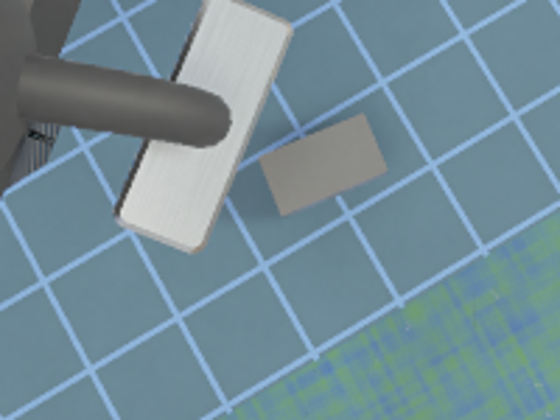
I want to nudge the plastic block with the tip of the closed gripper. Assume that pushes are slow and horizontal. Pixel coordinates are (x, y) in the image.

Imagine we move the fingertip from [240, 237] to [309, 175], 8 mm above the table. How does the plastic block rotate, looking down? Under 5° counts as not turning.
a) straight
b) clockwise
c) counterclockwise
a
